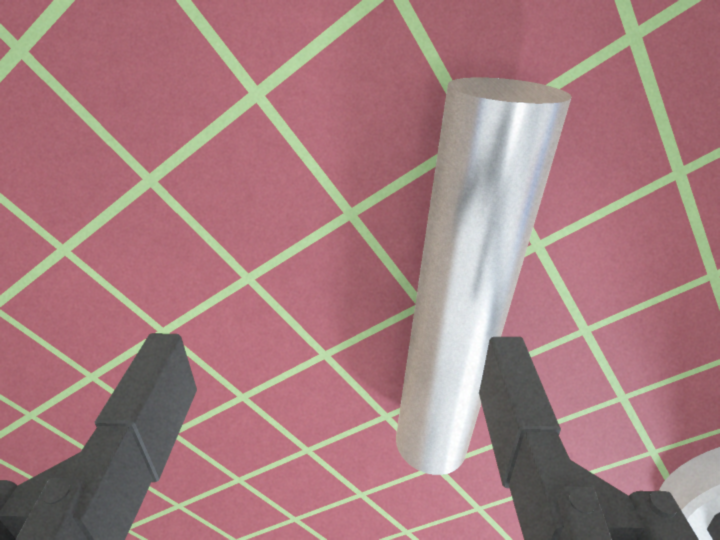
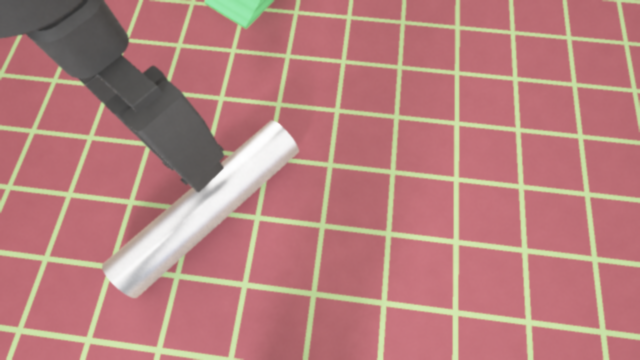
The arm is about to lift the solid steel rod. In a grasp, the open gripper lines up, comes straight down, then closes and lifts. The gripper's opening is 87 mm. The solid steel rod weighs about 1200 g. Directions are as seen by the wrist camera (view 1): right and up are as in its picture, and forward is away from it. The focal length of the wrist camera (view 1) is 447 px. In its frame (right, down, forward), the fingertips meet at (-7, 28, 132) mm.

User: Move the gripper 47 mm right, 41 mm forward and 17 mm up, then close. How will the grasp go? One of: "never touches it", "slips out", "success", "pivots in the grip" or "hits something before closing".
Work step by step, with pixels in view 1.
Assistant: Open fingertips: (350, 298) and (575, 299)
Their height above the table: 14 mm
Way in: clear.
The fingers overlap it by 20 mm from their tips.
Width at the pads: 35 mm
Once gripped, the pads press on it head-on.
Weight: about 1200 g
Center of mass: (459, 310), 4 mm horizontally from the middle of where it's gripped
The pads can hold that.
Answer: success
